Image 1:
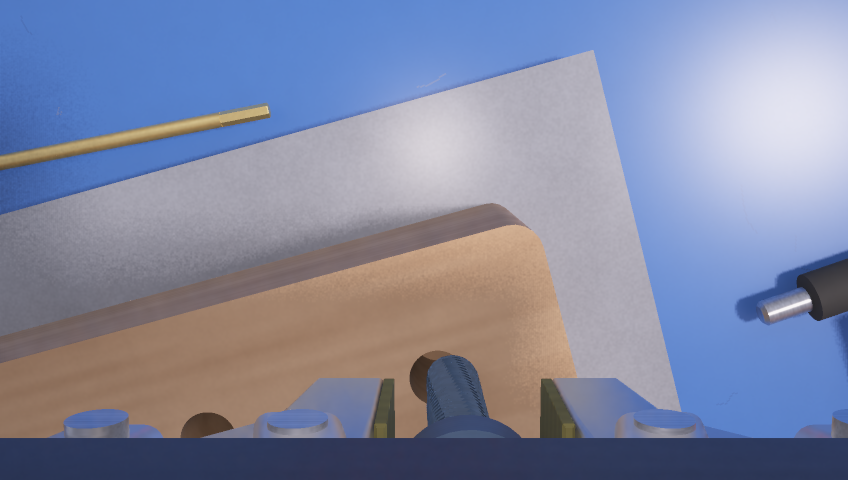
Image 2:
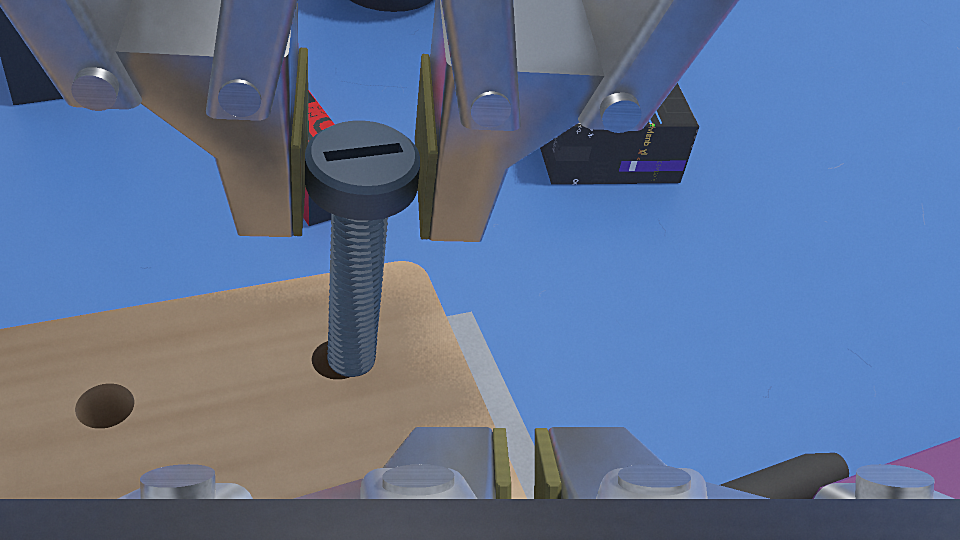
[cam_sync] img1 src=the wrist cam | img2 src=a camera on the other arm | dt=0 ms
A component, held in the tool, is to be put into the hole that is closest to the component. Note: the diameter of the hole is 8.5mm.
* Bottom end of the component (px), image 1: (452, 379)
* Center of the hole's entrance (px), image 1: (437, 378)
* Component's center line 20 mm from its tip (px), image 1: (458, 426)
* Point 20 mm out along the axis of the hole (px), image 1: (438, 422)
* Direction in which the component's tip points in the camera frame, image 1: [-0.02, -0.14, 0.99]
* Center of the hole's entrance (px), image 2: (338, 359)
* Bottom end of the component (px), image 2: (351, 359)
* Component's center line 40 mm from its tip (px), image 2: (362, 169)
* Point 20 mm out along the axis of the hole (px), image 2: (339, 272)
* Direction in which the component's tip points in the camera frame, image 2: [-0.13, 0.69, 0.71]
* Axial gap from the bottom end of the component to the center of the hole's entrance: 0 mm
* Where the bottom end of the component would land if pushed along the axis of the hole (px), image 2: (351, 360)
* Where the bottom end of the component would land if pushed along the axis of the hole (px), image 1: (452, 379)

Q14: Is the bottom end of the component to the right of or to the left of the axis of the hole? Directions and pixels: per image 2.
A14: Right

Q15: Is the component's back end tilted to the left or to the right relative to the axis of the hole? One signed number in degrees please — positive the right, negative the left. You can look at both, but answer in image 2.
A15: 1.0

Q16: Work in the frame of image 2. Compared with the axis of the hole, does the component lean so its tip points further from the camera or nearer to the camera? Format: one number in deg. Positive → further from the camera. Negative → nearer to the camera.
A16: 0.5
